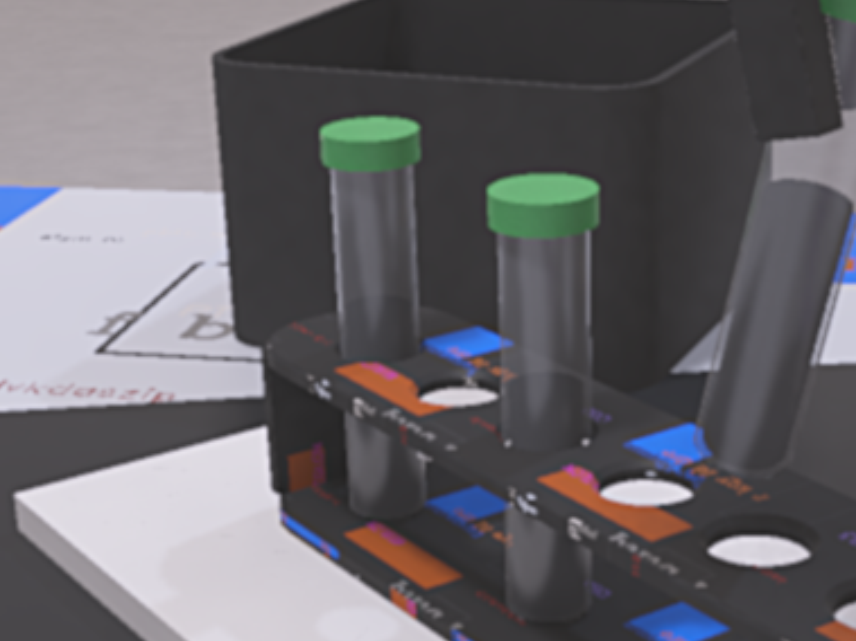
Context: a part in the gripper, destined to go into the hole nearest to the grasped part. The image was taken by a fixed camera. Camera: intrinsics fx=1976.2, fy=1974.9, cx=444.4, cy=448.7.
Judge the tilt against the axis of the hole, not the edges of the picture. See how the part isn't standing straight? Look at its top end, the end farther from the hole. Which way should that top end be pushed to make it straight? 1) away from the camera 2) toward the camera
1

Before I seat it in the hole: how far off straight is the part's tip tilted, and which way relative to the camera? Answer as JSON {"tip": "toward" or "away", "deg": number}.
{"tip": "away", "deg": 8}

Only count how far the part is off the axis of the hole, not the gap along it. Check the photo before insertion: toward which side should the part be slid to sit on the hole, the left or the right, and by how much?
The right, 3.0 mm

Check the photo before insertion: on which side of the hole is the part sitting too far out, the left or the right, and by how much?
The left, 3.0 mm

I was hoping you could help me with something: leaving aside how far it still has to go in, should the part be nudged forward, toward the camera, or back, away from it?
forward

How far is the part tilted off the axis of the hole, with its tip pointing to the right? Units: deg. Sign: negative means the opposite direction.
-11

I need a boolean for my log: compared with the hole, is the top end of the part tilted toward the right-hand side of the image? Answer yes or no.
yes

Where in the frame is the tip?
(741, 453)

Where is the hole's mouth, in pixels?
(759, 538)

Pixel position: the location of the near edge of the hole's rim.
(759, 561)

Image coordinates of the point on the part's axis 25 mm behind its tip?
(781, 302)

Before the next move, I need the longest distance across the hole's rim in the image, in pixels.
105 px

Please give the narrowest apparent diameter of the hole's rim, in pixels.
44 px

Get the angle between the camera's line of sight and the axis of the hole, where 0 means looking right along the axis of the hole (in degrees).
65 degrees

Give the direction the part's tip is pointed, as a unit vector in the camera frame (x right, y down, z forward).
[-0.14, 0.84, 0.53]

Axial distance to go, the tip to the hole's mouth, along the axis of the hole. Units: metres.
0.0114 m

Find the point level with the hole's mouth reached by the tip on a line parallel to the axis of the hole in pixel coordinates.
(739, 524)
